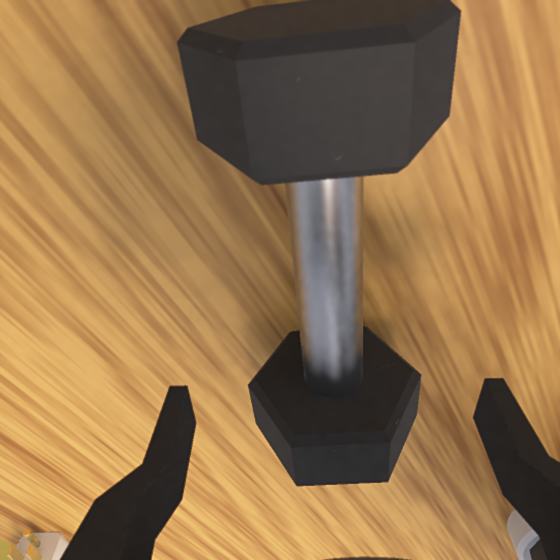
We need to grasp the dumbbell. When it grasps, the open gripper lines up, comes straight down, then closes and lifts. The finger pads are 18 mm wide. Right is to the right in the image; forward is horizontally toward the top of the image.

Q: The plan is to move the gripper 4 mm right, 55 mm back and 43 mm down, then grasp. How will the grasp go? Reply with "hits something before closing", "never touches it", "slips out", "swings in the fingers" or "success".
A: swings in the fingers

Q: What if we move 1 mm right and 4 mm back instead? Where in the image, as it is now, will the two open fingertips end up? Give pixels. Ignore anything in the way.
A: [197, 414] and [478, 408]

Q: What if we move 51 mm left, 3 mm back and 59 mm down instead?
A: [91, 293] and [302, 287]

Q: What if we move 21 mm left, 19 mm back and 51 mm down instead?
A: [166, 337] and [375, 331]
